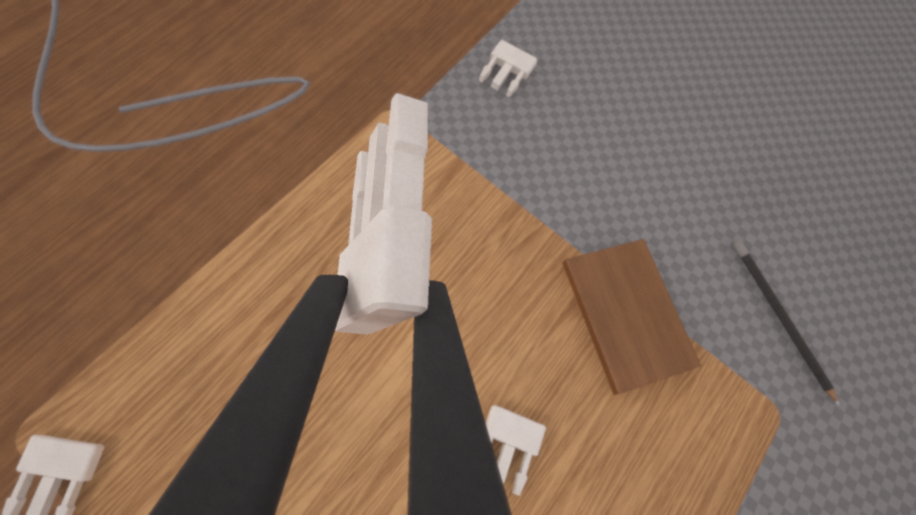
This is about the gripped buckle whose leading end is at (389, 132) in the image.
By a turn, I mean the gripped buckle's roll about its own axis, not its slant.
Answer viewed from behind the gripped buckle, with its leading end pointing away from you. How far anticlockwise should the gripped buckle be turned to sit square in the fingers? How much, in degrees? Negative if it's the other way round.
20
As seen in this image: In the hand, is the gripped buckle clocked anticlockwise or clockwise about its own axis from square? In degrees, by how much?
Clockwise, 20 degrees
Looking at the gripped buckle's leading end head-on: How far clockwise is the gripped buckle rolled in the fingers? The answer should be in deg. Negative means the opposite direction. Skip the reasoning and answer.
-20
